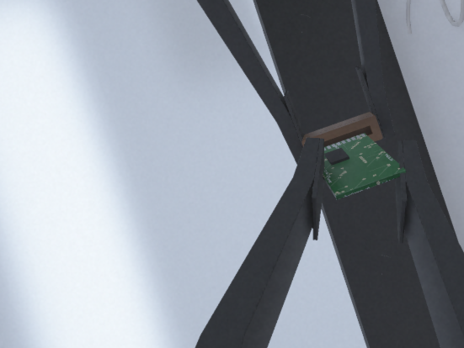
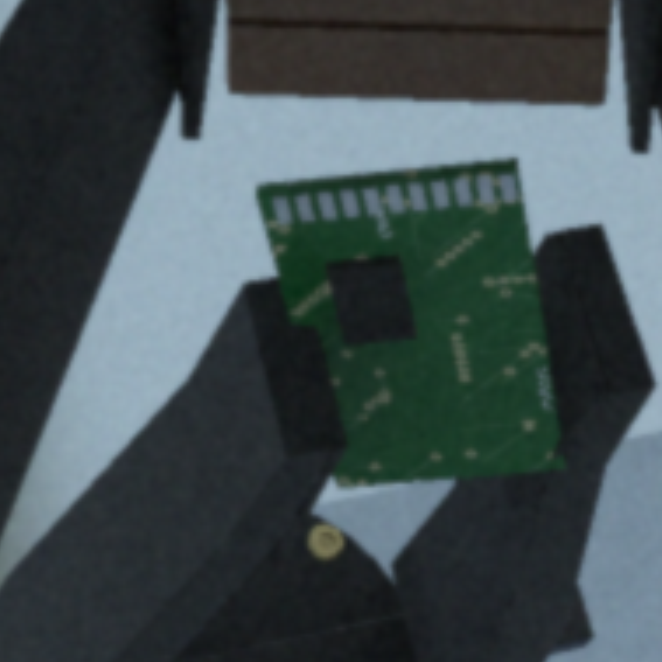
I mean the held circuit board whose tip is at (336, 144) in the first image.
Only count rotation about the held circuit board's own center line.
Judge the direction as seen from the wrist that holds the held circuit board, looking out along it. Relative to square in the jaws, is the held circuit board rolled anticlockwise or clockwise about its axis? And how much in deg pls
17° anticlockwise
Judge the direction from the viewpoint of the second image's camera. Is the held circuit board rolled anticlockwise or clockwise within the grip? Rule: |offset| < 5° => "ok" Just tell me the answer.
clockwise
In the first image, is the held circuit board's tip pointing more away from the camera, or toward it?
away
